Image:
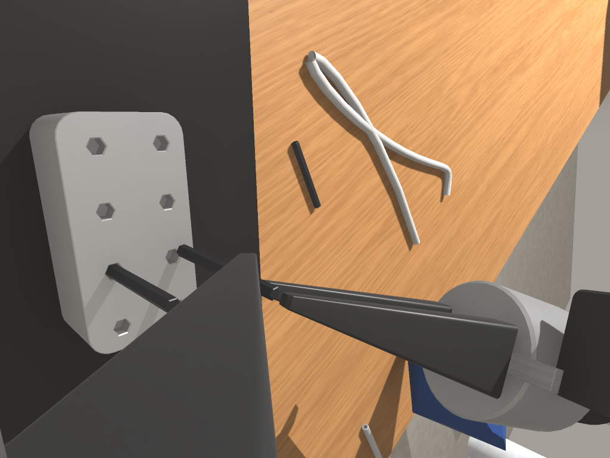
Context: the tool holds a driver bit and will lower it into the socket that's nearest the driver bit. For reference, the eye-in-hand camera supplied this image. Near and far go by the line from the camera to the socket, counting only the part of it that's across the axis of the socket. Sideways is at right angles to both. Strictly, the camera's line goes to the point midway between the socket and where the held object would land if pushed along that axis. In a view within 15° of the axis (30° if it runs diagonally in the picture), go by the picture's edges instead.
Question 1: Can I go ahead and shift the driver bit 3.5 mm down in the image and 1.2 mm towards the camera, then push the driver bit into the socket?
Not yet. Tilt the driver bit's back end 3 degrees up in the image and 12 degrees towards the camera, pivoting on its tip. Then make that move, and slide it straight in.
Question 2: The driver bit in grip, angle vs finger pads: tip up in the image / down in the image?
up
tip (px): (181, 249)
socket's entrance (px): (173, 256)
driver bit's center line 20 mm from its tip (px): (217, 266)
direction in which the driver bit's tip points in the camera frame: [-0.80, -0.28, 0.53]
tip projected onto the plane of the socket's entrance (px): (179, 249)
